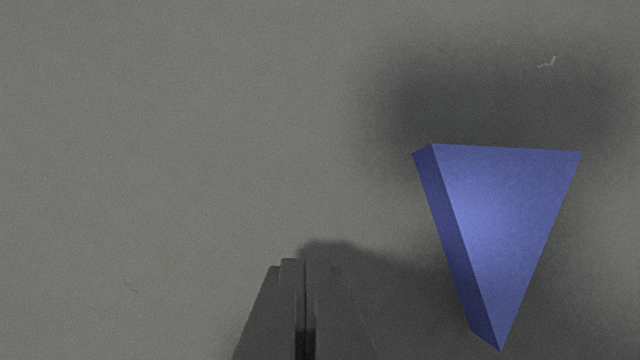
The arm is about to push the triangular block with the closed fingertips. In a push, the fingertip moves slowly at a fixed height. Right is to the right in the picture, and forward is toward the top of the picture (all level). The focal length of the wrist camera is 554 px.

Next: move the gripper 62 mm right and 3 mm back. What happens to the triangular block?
It slides, and turns counterclockwise by about 50° (seen from above).
